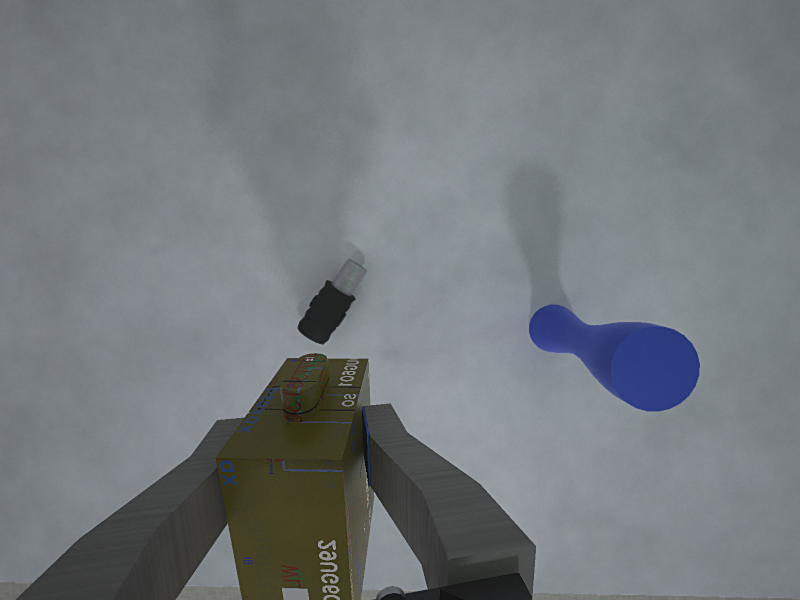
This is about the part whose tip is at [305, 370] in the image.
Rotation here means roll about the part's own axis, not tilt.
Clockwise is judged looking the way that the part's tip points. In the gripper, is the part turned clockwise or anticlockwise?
anticlockwise
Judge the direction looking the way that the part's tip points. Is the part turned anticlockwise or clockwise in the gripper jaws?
anticlockwise
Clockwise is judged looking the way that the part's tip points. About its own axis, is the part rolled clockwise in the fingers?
no
